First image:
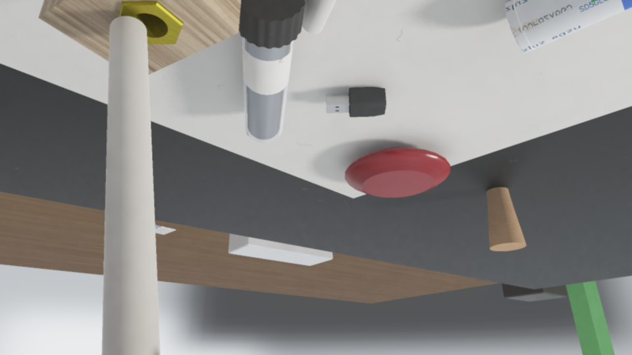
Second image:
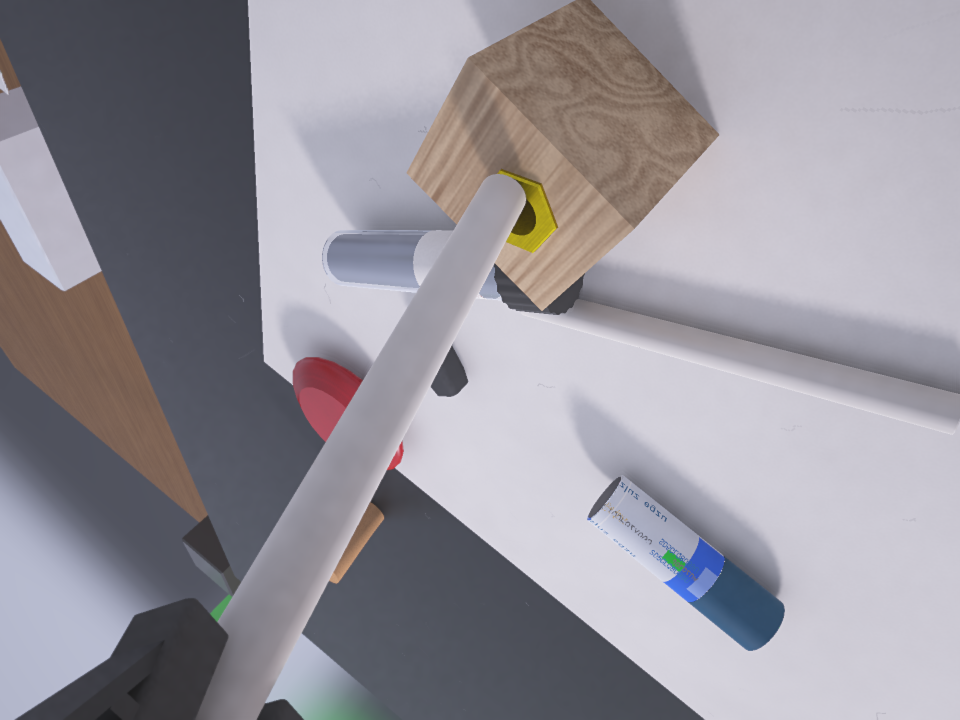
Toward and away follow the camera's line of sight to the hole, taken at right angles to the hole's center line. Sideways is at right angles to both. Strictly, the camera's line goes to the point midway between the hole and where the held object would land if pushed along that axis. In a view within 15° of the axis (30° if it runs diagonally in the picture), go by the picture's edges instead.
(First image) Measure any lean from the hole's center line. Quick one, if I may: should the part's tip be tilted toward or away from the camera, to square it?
Toward
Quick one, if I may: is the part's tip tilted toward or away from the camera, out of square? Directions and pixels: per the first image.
Away
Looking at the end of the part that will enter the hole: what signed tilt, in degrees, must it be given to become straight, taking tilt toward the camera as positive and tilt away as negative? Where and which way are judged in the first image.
13°
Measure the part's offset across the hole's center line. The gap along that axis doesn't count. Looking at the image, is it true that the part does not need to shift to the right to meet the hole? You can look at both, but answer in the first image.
No
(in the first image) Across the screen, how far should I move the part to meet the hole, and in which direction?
5.0 mm to the right
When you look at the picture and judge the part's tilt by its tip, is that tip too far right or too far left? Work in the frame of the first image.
The tip is too far left.
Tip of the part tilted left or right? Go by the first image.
Left
